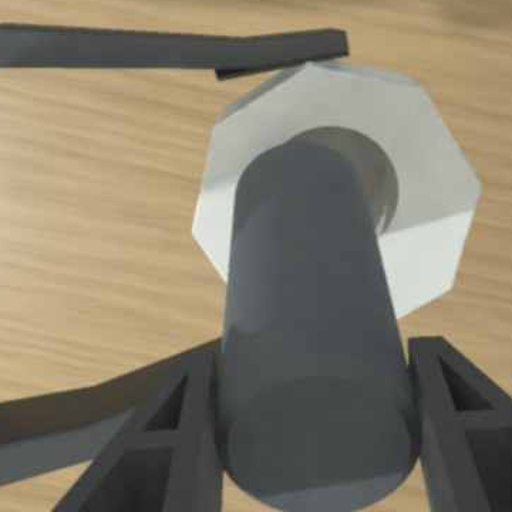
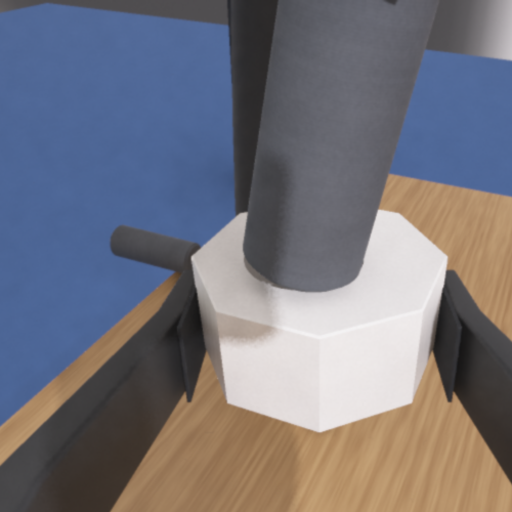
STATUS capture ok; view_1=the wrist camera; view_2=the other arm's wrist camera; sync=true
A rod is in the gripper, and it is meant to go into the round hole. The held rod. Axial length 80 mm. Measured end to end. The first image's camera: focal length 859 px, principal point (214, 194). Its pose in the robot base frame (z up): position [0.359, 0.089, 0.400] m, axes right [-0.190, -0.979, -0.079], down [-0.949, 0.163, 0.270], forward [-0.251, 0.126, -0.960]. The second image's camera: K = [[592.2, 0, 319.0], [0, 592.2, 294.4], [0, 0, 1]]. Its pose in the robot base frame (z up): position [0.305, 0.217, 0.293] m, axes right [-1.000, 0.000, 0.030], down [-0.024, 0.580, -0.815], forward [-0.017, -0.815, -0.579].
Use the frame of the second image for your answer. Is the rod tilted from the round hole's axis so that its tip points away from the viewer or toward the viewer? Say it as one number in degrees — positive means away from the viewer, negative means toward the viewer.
1
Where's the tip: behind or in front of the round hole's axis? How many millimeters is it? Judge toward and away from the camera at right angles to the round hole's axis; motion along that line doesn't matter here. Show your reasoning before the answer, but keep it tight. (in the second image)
The second image: tip at (301, 261), round hole at (304, 256)
The first image: tip at (299, 198), round hole at (329, 193)
Let g be the gap along the axis, d the offset away from the second image's camera, and s the offset to the right in the second image
s ≈ -0.8 mm
In the second image it looks -1.3 mm out along the axis: 0.85 g + 0.53 d = -1.3
In the first image it looks -6.7 mm across the axis (right is positive): 1.0 d + 0.02 s = -6.7
Solving: g = 2.6 mm, d = -6.7 mm
Answer: 6.7 mm in front
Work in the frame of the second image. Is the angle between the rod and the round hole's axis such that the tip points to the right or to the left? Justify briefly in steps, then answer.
Tip at (301, 261)
50 mm back along its center line: (347, 50)
If it were straight, that would be at (296, 44)
The difference has a component of 50.5 px to the right
At about 5.12 px/mm, that's 50.5 / 5.12 = 9.9 mm
Its tail end leans asin(9.9 / 50) = 11° that way, so its tip points to the left
Answer: left
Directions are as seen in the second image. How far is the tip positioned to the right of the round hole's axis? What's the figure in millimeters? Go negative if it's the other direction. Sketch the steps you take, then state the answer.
Tip at (301, 261), round hole at (304, 256)
Gap along the axis ≈ 2.6 mm
Pushed straight in, it lands at (301, 270)
Its miss has a component of 3.1 px to the left
Scale that way ≈ 3.98 px/mm
Offset = 3.1 / 3.98 = 0.8 mm
Answer: -0.8
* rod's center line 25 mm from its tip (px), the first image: (303, 253)
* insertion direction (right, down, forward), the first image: [0.09, -0.24, 0.97]
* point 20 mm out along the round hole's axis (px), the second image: (302, 183)
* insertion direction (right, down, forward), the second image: [0.00, 0.81, 0.58]
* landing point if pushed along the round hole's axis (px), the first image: (299, 195)
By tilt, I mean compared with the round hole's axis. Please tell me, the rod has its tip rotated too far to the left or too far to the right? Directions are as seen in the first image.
Too far to the left.
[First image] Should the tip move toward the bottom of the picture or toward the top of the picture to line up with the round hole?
up
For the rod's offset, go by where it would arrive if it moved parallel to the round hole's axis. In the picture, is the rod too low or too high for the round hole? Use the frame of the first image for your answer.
It's too low in the picture.
